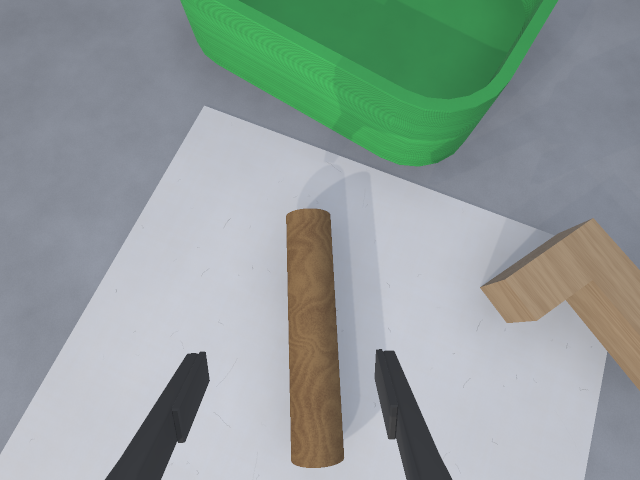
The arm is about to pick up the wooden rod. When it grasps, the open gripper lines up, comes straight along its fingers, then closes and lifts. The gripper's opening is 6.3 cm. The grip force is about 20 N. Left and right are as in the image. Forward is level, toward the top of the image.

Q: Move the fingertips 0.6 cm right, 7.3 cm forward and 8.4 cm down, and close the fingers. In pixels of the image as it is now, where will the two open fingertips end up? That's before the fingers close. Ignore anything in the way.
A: (264, 240) and (359, 239)

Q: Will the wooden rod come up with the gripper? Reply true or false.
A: true

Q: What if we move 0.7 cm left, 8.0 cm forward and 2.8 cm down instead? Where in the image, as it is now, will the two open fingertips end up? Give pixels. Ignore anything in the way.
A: (224, 197) and (346, 196)

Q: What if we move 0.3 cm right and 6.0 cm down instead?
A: (246, 357) and (362, 355)

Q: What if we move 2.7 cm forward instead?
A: (214, 295) and (372, 293)

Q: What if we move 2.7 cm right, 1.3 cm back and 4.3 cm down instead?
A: (288, 387) and (417, 385)

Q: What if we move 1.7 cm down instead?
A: (220, 363) and (368, 360)

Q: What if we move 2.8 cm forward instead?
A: (214, 292) and (372, 290)
